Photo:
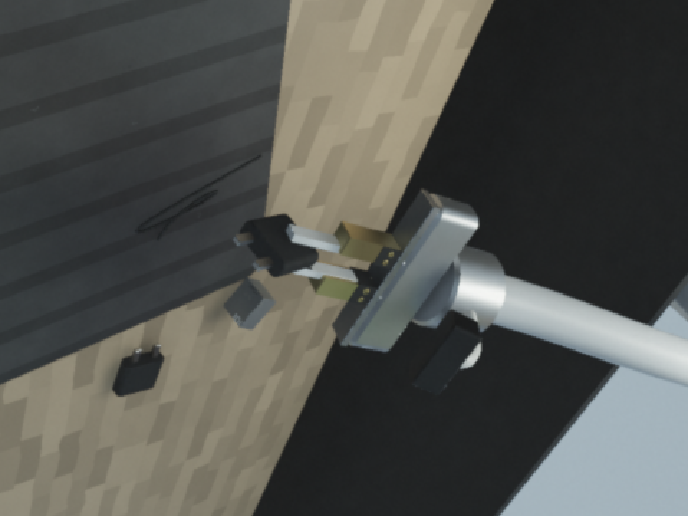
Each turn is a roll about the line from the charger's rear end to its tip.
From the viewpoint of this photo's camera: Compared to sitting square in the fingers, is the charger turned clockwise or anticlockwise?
clockwise
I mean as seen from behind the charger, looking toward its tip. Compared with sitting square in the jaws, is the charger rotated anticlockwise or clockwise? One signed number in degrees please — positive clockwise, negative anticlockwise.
-9
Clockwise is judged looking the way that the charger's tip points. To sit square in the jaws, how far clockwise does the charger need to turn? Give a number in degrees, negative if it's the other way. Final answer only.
9
